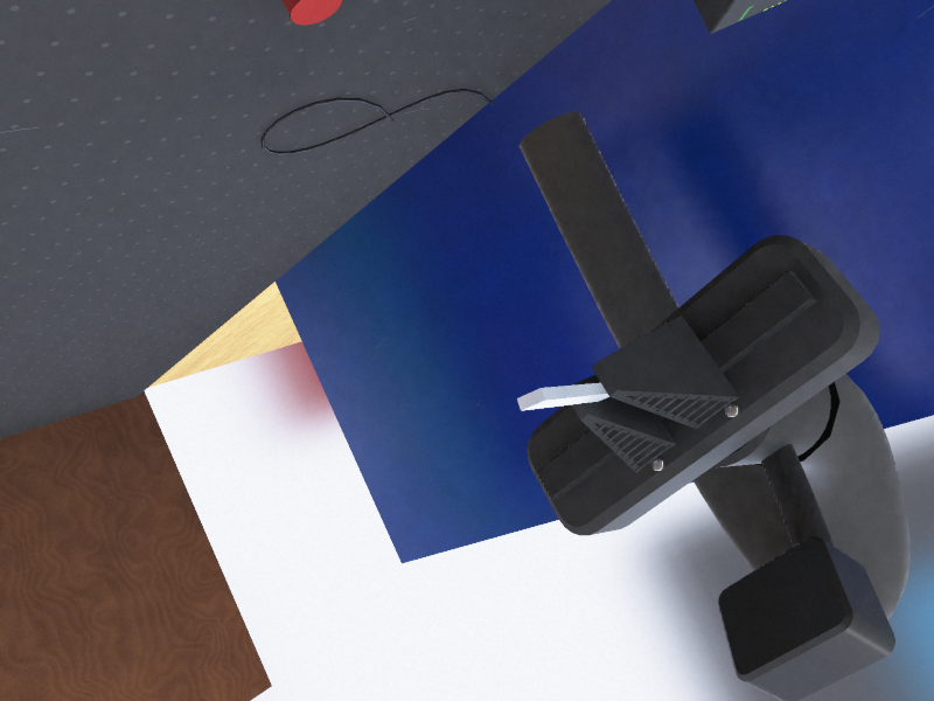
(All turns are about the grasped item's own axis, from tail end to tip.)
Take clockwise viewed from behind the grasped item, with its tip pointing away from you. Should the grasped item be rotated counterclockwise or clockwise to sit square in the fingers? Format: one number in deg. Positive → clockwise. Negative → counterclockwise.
16
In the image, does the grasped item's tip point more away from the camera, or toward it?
Toward
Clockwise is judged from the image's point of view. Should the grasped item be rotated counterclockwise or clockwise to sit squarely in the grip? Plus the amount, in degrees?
16° counterclockwise
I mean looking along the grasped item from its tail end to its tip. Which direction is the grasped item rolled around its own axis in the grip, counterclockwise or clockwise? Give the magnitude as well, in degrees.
16° counterclockwise
